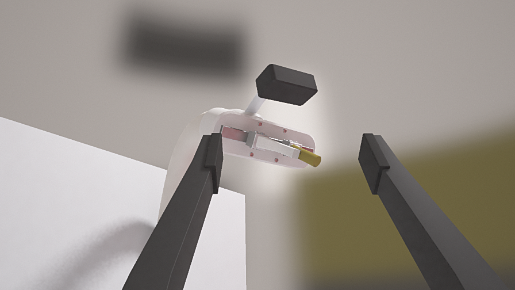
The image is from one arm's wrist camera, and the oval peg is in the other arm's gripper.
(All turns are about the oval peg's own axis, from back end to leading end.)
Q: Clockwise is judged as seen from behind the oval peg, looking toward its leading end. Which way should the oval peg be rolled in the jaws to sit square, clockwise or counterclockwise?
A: clockwise

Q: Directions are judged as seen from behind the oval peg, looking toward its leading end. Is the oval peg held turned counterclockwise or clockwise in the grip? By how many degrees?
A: counterclockwise, 17 deg

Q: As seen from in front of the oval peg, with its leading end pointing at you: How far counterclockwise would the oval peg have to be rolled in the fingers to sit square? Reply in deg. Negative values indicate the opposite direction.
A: 17
